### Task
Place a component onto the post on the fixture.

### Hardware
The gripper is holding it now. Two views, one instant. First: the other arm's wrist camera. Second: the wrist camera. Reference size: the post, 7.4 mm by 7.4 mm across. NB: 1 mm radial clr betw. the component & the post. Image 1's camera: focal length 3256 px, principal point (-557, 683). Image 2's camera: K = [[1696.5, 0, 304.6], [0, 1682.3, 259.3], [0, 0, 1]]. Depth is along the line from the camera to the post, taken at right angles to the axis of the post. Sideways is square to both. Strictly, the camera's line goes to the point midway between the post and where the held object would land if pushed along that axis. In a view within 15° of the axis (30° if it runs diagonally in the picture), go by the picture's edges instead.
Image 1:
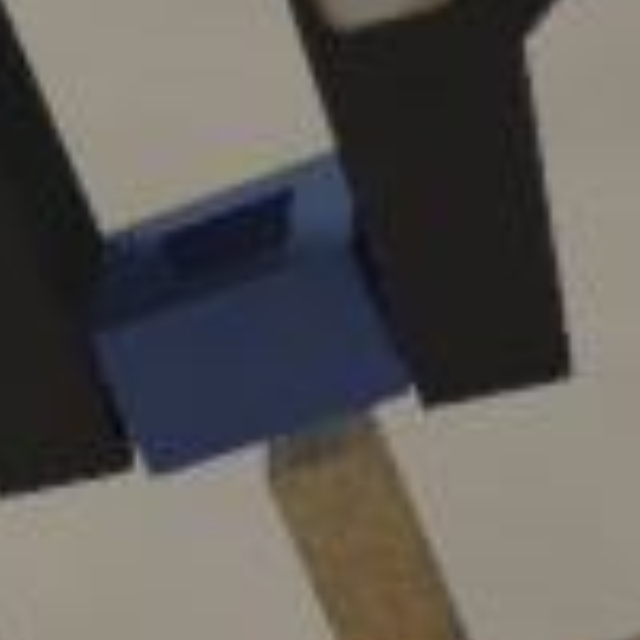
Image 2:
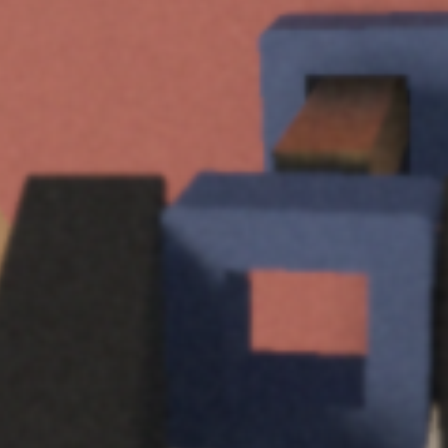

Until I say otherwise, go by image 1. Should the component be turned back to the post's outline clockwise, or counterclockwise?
counterclockwise
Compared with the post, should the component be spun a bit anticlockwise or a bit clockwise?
anticlockwise
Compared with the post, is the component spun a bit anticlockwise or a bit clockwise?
clockwise
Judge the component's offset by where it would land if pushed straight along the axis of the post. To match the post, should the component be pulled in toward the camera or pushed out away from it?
Pushed out
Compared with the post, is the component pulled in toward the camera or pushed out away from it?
Pulled in
